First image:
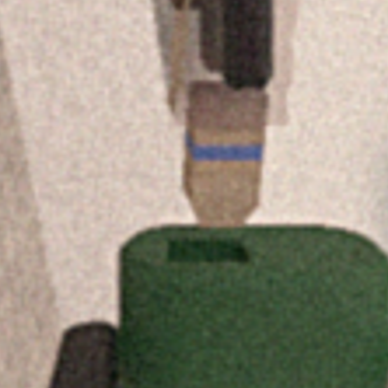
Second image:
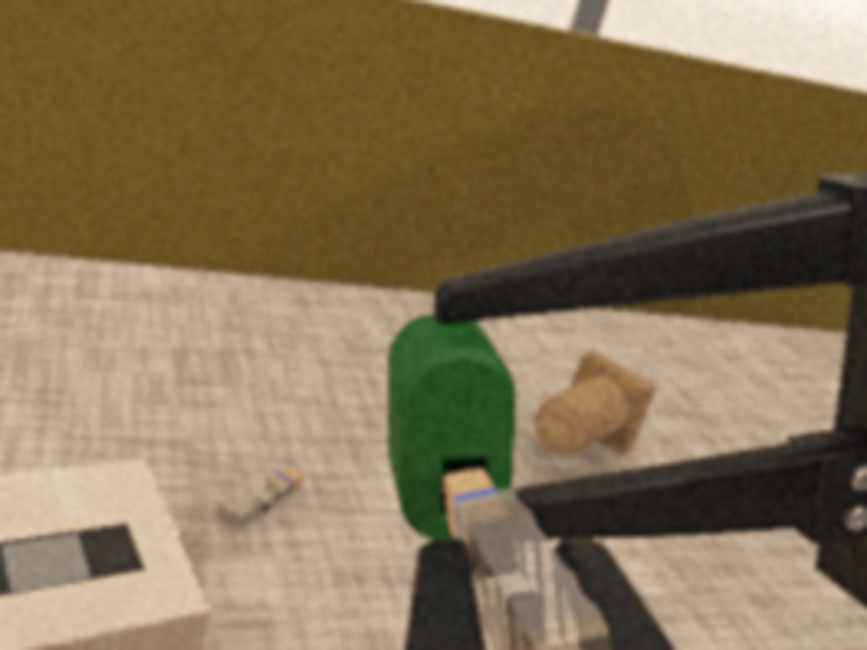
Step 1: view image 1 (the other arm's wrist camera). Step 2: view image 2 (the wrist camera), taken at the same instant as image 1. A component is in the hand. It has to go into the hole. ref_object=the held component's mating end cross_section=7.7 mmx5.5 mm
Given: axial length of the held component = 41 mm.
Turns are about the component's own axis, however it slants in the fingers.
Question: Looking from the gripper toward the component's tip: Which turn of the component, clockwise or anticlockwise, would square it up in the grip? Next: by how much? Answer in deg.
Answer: Clockwise, 7°
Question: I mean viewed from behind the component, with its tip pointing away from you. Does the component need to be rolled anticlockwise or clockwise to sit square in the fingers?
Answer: Clockwise
